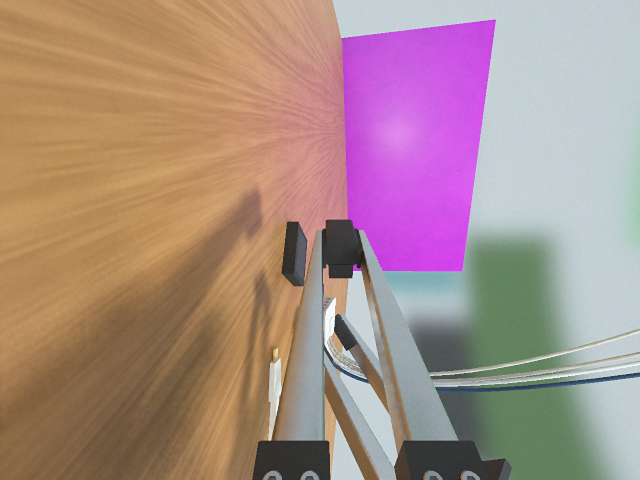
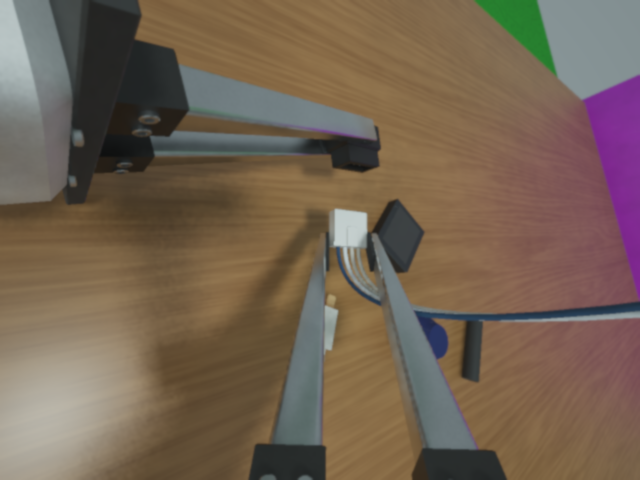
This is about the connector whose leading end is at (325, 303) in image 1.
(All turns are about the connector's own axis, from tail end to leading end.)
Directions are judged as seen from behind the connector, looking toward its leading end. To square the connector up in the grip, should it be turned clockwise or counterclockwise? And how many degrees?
Counterclockwise, 25 deg
